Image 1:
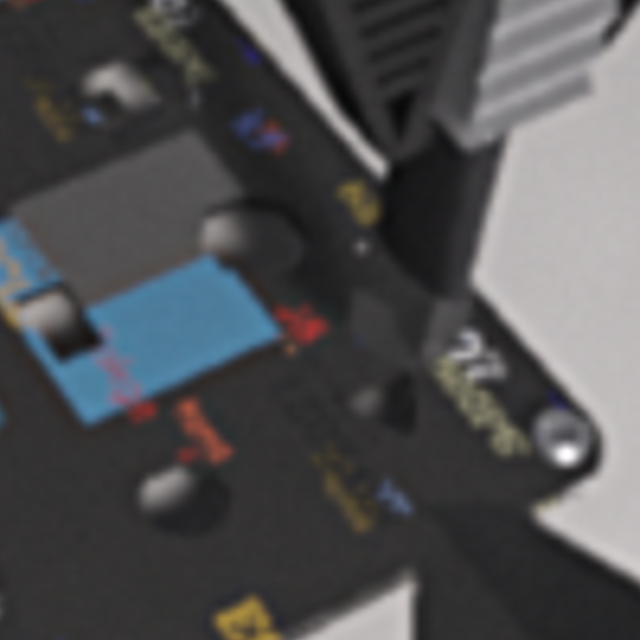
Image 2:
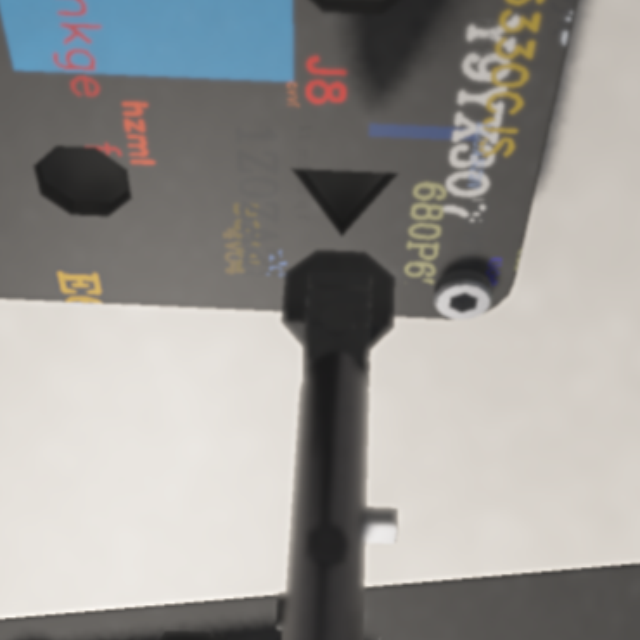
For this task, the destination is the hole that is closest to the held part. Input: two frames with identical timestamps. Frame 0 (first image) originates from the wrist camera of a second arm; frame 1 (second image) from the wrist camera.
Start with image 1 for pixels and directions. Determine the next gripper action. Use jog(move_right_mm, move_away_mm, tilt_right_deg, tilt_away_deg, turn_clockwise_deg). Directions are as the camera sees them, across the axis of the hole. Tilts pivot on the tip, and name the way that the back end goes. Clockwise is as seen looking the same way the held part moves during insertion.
jog(0.0, 0.0, 0, 0, 0)
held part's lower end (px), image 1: (397, 352)
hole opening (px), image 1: (386, 401)
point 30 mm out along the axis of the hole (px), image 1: (426, 227)
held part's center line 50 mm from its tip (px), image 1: (473, 20)
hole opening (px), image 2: (343, 193)
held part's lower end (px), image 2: (340, 260)
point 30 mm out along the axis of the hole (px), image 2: (332, 441)
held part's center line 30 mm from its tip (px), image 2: (327, 533)
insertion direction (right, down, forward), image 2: [0.05, -0.82, 0.57]
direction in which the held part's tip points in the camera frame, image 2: [0.05, -0.82, 0.57]
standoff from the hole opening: 9.0 mm
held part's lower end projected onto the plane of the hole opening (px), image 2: (343, 193)
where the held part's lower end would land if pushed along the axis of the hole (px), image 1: (386, 401)
